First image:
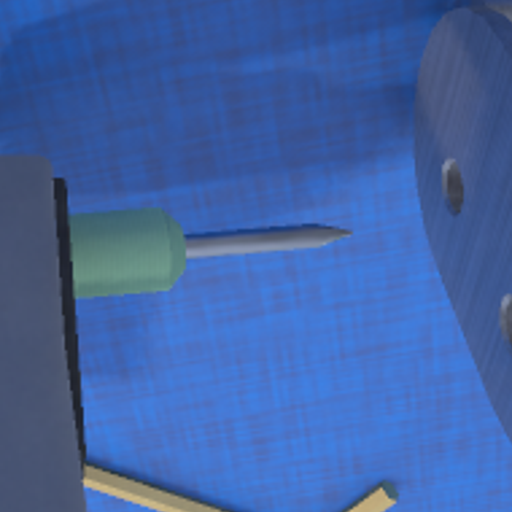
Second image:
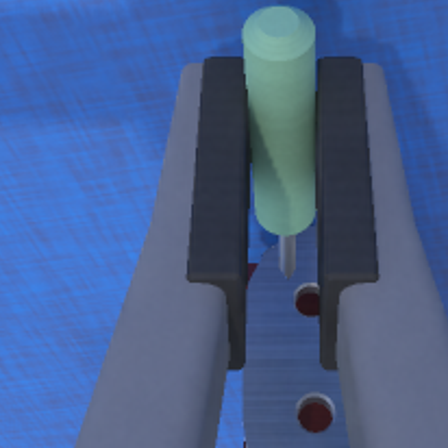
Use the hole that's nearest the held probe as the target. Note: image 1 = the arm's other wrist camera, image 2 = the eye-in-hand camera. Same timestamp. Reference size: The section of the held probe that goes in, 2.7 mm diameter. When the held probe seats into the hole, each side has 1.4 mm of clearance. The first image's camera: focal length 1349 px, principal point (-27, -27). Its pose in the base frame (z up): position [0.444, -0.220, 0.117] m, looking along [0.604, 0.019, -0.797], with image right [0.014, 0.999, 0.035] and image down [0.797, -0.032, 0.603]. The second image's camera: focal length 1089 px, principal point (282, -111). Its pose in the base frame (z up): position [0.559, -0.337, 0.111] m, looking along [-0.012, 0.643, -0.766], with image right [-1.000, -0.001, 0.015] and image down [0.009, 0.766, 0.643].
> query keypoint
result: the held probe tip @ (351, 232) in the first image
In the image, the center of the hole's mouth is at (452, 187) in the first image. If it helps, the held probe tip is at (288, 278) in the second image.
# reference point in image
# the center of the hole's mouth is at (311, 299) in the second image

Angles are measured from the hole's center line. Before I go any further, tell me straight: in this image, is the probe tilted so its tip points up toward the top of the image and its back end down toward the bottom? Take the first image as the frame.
Yes
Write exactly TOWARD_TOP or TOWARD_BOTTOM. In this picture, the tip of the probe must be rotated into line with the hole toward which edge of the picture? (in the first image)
TOWARD_BOTTOM
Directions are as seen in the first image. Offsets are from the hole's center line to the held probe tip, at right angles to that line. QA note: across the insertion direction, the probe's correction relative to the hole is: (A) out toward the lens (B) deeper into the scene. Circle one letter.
A
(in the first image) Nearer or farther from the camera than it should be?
farther
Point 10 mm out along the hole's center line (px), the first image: (361, 190)
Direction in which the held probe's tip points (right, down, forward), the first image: [1.00, -0.08, 0.04]
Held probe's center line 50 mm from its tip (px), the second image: (280, 86)
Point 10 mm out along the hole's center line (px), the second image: (312, 267)
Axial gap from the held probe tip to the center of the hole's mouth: 0.0111 m
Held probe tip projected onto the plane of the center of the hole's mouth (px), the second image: (287, 313)
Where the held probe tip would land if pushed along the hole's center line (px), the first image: (452, 228)
